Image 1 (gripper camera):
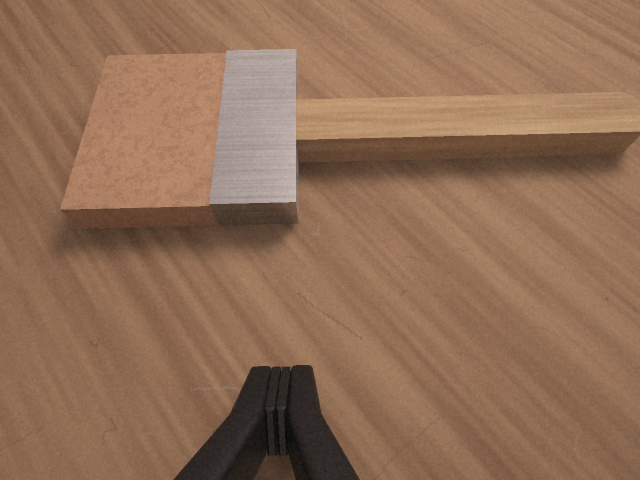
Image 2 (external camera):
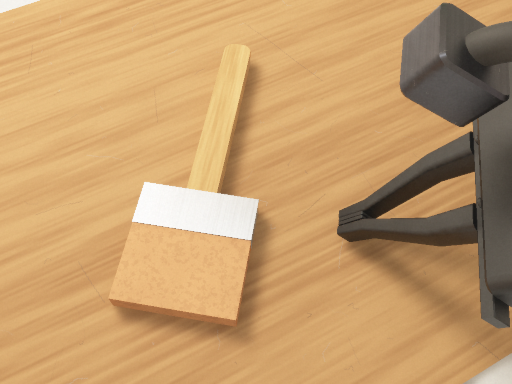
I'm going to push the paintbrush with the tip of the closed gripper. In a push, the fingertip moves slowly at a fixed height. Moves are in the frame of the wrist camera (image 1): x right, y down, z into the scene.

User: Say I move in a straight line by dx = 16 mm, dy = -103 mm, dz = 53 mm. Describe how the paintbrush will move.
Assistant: It slides, and turns counterclockwise by about 30° (seen from above).
